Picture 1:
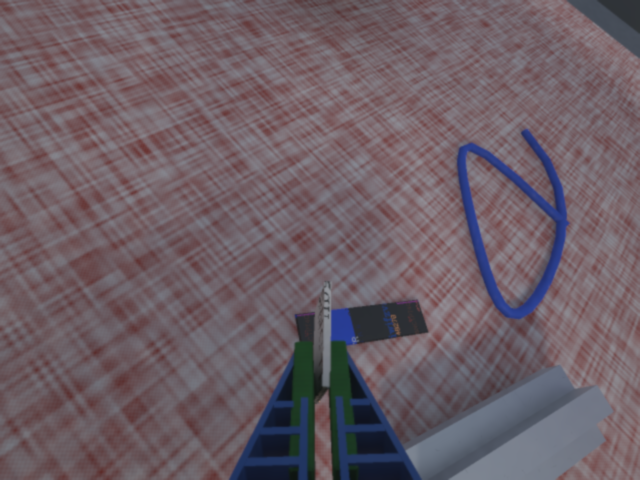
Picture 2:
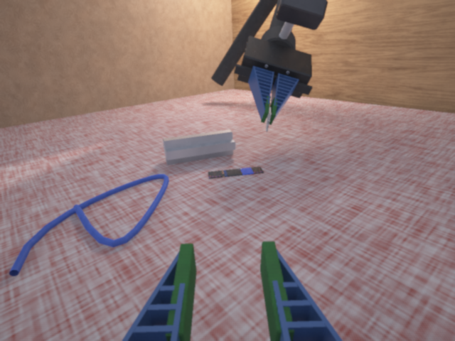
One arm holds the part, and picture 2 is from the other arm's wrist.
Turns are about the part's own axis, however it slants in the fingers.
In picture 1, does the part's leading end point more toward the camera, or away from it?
Away

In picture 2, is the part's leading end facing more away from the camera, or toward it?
Toward

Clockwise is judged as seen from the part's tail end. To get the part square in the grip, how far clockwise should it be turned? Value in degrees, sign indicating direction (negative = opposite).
-9
